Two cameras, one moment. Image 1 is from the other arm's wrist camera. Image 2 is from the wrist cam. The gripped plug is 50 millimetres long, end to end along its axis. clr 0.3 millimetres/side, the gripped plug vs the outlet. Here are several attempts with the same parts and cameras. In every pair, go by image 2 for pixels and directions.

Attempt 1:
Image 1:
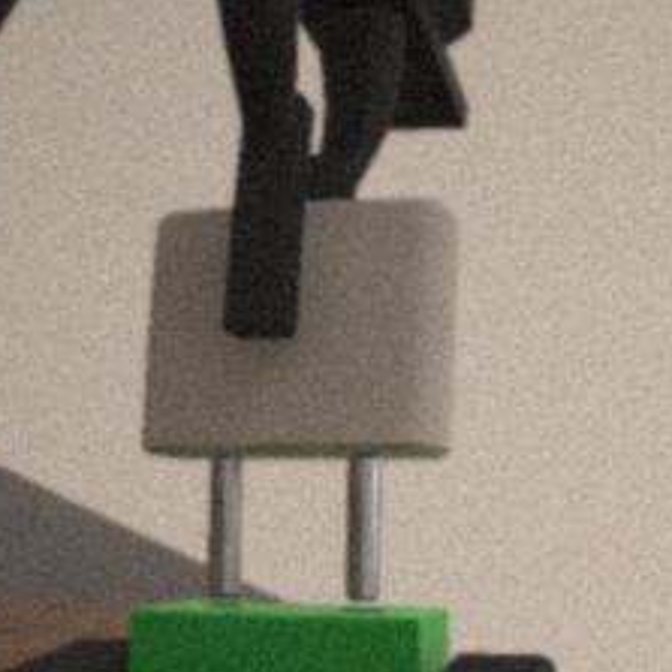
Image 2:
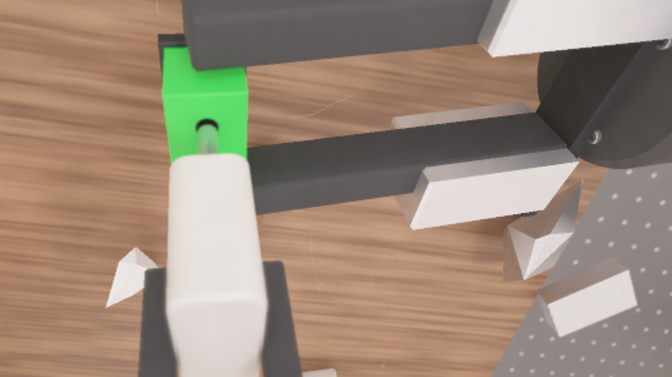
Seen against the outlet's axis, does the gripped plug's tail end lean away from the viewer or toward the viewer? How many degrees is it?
0°
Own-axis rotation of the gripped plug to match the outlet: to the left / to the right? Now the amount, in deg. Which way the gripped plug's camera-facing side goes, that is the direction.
0°
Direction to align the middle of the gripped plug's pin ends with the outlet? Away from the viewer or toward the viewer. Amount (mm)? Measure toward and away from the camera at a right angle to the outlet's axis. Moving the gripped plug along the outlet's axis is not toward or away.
0.0 mm
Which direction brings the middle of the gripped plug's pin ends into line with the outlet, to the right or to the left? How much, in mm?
0.0 mm
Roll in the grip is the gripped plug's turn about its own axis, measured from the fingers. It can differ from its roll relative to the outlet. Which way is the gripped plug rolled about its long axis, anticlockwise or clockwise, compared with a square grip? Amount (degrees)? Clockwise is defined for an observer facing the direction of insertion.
0°
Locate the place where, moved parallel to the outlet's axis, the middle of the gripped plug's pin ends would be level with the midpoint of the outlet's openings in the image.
(208, 156)

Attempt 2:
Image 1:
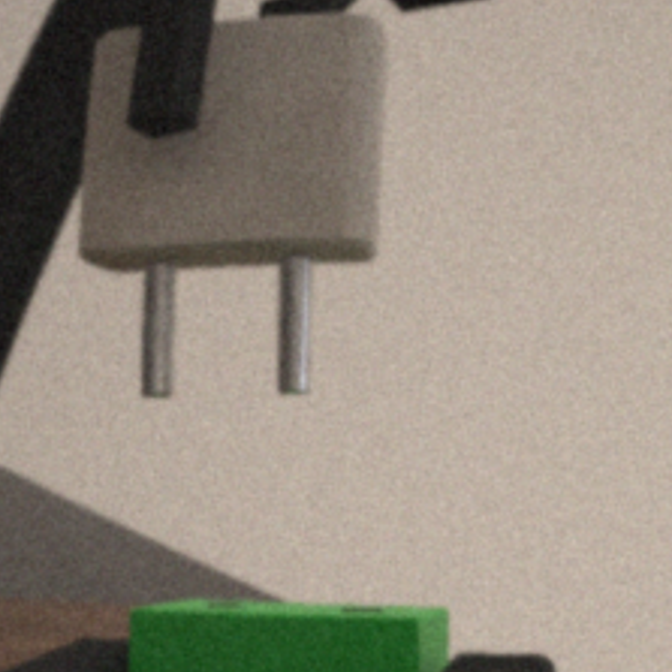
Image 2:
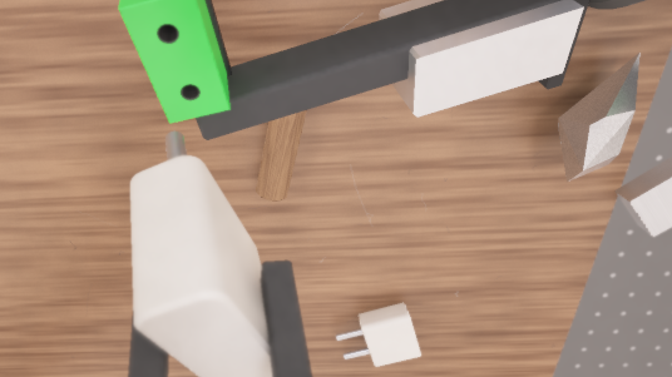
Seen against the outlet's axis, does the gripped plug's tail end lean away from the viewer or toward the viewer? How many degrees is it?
toward, 1°
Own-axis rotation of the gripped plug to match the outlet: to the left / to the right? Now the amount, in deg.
right, 7°
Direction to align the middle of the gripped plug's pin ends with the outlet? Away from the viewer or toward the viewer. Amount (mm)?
toward, 10.1 mm
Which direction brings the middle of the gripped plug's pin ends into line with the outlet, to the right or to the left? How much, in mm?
left, 2.8 mm
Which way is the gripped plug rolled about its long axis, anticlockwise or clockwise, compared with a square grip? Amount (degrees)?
anticlockwise, 21°
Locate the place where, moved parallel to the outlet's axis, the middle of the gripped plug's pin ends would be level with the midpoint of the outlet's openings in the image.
(190, 95)

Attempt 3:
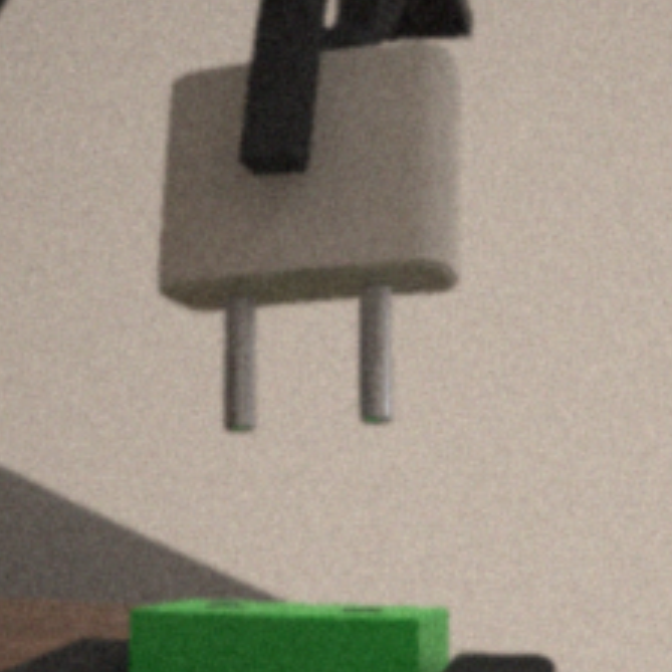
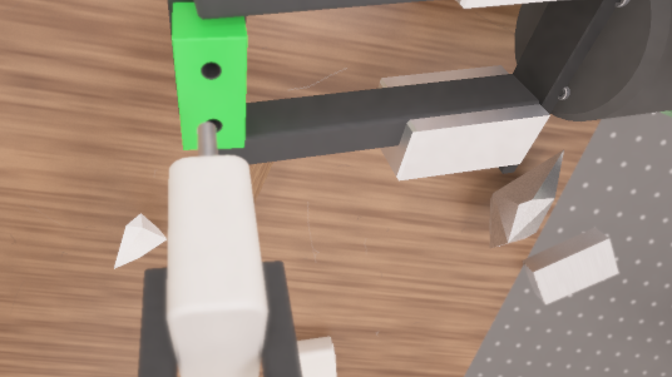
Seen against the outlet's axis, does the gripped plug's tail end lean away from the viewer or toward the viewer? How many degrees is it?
away, 3°
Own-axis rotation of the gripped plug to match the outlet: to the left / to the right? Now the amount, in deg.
0°
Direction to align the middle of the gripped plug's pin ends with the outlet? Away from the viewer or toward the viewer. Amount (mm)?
away, 0.9 mm
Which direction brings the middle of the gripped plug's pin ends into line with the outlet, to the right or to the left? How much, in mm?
right, 2.0 mm
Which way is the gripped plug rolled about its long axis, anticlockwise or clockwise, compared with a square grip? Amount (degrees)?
0°
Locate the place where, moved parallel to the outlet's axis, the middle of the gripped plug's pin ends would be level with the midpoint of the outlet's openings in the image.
(204, 97)
